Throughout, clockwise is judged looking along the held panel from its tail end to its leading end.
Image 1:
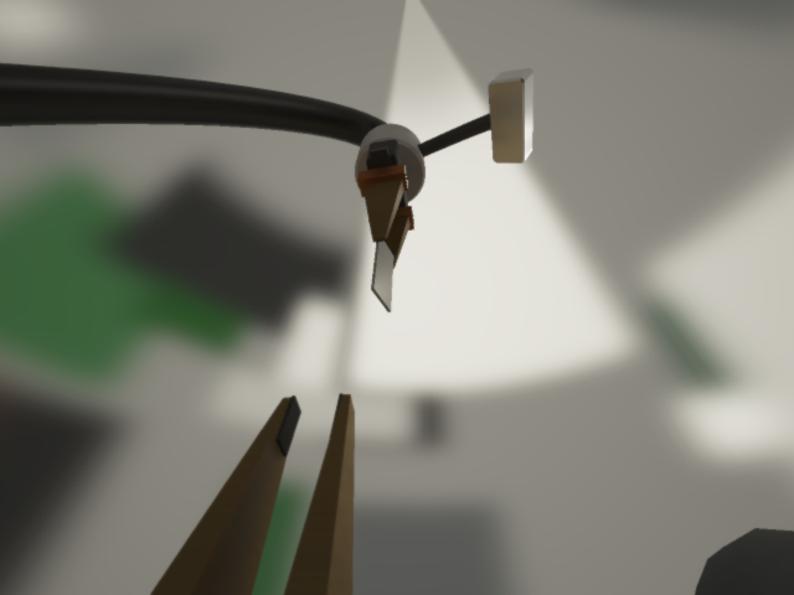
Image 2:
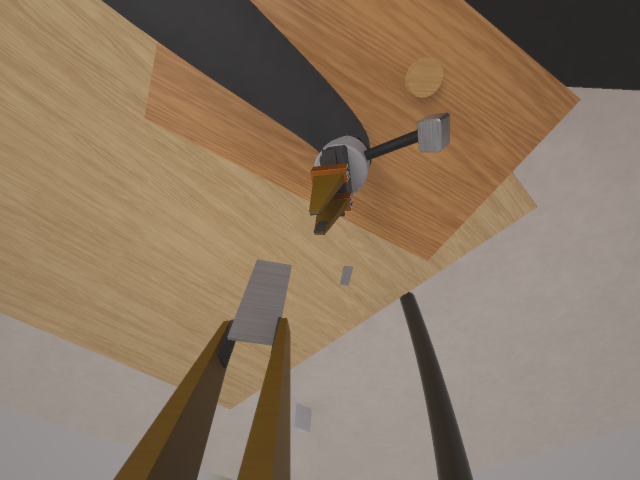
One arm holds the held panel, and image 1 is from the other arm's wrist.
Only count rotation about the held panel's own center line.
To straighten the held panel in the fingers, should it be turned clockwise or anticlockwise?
Anticlockwise
